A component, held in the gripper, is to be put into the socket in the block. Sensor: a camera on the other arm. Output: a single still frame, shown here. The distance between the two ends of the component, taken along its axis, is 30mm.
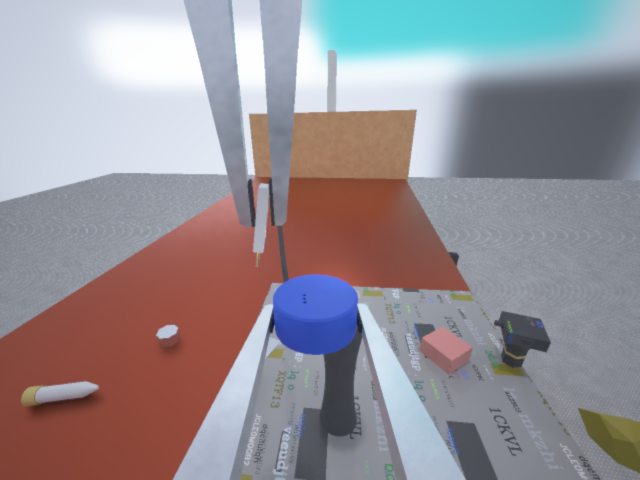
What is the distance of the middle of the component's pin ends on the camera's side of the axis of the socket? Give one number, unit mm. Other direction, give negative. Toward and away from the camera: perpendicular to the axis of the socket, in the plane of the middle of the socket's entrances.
+0.2
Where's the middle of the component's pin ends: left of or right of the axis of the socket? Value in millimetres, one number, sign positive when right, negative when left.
-17.5
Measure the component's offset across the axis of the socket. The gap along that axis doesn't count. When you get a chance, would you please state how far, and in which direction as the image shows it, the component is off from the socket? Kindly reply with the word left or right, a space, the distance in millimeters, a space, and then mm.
left 17.5 mm
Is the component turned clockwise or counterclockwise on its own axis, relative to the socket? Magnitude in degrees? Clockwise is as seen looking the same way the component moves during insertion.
Unclear from this view: probably between 23 degrees clockwise and 5 degrees counterclockwise. I'd look again from closer, or from another side.
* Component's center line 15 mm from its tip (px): (261, 226)
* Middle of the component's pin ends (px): (257, 263)
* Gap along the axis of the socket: 17.4 mm
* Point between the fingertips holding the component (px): (263, 224)
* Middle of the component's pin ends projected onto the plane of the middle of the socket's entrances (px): (261, 302)
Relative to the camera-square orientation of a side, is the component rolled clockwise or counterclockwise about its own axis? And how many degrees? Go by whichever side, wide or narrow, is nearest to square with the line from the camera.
Unclear from this view: probably between 23 degrees clockwise and 6 degrees counterclockwise. I'd look again from closer, or from another side.
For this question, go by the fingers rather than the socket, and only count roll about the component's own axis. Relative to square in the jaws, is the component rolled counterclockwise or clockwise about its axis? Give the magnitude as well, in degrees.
Hard to tell from this view: probably between 14 degrees clockwise and 14 degrees counterclockwise. I'd look again from closer, or from another side.
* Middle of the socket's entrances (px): (304, 298)
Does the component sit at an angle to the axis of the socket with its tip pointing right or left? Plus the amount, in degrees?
10 degrees left
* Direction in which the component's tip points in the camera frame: [-0.14, 0.93, 0.35]
